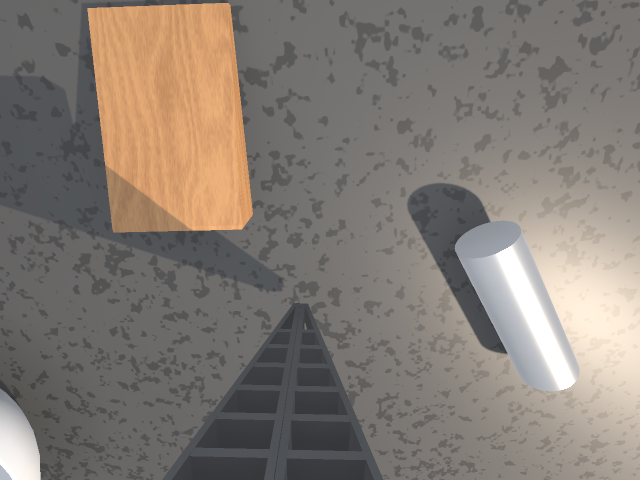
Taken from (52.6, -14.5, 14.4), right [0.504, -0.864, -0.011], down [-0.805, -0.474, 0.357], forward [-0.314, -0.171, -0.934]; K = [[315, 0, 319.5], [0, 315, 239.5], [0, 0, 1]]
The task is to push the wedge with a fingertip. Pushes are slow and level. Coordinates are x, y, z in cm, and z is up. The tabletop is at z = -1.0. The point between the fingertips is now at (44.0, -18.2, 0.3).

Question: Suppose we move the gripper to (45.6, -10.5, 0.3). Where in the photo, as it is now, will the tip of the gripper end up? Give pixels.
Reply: (173, 212)

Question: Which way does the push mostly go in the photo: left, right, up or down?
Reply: left

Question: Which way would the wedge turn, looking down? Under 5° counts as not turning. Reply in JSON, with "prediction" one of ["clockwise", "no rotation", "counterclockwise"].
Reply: {"prediction": "clockwise"}

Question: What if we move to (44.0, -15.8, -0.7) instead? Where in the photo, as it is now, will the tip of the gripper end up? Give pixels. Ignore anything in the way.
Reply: (264, 280)

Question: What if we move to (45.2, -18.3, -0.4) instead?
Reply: (314, 287)

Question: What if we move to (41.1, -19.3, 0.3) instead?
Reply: (293, 355)
